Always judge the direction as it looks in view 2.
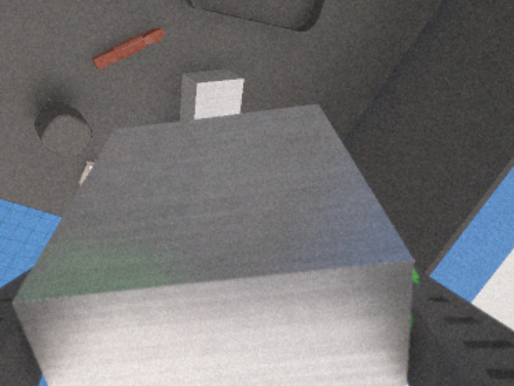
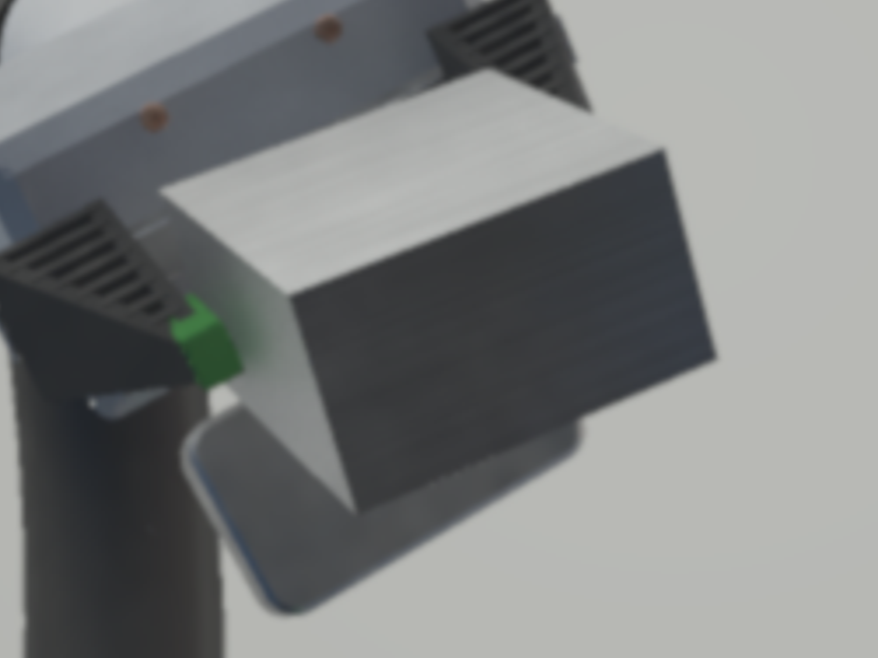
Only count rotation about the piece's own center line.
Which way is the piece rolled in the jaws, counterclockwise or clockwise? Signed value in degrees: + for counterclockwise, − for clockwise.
-7
